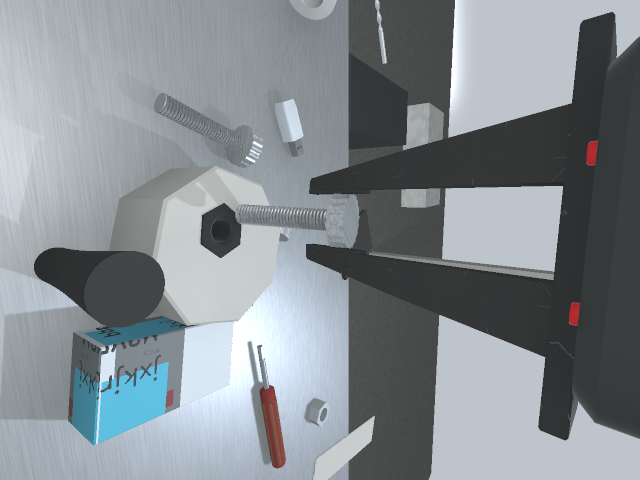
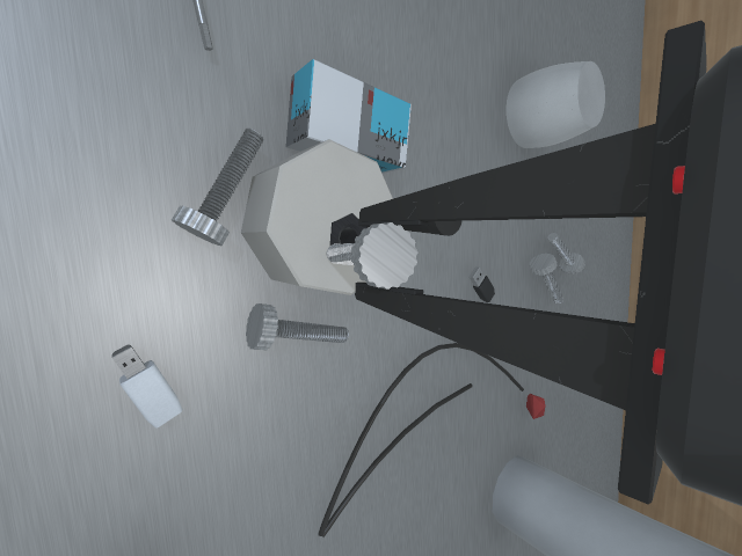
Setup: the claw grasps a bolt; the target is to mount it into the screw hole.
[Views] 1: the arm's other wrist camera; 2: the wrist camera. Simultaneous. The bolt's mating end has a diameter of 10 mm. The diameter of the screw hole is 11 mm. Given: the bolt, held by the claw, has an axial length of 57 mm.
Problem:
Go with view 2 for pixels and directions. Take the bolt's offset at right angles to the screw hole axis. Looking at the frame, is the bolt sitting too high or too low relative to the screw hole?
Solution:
Too low
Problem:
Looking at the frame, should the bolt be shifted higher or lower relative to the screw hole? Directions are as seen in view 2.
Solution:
Higher
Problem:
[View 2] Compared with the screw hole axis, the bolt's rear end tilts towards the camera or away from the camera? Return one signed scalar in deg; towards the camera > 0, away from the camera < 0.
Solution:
12
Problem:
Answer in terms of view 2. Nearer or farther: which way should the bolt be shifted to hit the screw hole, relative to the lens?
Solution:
Farther
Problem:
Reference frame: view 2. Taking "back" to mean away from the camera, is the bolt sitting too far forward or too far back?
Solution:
too far forward
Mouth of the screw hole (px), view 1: (223, 230)
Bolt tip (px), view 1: (241, 214)
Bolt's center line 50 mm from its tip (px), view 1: (336, 220)
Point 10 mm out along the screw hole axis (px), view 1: (238, 232)
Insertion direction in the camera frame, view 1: [-0.83, -0.08, 0.55]
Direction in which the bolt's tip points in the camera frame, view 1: [-0.92, -0.08, 0.38]
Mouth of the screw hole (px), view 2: (350, 238)
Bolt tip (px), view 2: (335, 253)
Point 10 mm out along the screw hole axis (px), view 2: (362, 238)
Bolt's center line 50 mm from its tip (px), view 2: (380, 255)
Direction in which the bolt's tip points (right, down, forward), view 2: [-0.43, -0.07, 0.90]
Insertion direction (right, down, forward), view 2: [-0.60, -0.08, 0.80]
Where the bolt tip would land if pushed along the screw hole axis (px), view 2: (334, 253)
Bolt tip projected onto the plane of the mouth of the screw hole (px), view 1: (239, 214)
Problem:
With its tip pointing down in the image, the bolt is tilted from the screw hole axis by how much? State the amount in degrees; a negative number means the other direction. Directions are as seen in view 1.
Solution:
0
